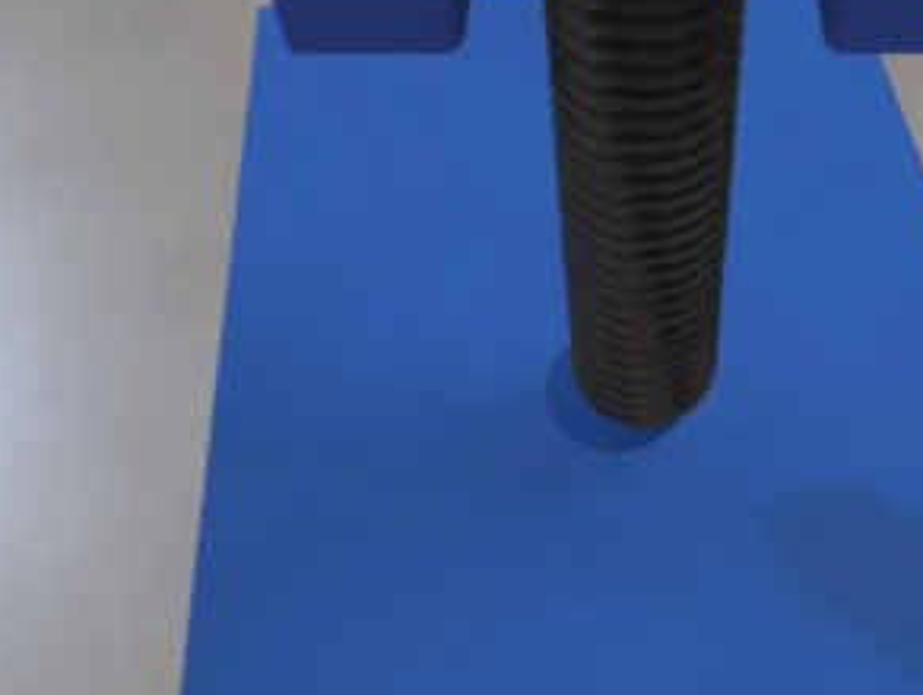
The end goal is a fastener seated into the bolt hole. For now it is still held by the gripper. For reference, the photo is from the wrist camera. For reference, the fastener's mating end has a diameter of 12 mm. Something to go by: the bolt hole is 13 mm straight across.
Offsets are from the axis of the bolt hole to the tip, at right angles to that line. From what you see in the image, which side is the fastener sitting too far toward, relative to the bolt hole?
The right
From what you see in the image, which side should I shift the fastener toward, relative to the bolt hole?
The left
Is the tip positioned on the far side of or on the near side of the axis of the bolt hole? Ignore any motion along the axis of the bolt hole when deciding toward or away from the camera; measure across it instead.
Near side
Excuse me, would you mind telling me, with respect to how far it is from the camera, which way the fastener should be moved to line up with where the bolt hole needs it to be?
Farther from the camera
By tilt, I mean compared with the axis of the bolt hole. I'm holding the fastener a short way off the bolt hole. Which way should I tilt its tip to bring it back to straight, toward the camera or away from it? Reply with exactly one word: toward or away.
toward
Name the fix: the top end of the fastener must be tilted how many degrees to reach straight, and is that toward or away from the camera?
2 degrees away from the camera
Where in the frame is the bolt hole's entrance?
[617, 385]
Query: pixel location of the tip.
[644, 363]
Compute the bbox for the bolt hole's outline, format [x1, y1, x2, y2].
[545, 325, 689, 451]
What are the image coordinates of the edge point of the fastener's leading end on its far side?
[638, 303]
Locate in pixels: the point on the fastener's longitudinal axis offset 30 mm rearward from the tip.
[644, 115]
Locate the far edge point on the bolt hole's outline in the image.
[612, 325]
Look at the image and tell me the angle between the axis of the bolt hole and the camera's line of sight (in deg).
32°
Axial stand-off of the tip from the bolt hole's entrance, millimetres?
11 mm
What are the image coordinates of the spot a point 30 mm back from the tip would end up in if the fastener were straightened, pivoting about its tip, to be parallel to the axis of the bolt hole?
[626, 107]
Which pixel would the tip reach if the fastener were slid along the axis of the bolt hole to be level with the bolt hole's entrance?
[649, 435]
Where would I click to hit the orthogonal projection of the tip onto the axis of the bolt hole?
[610, 312]
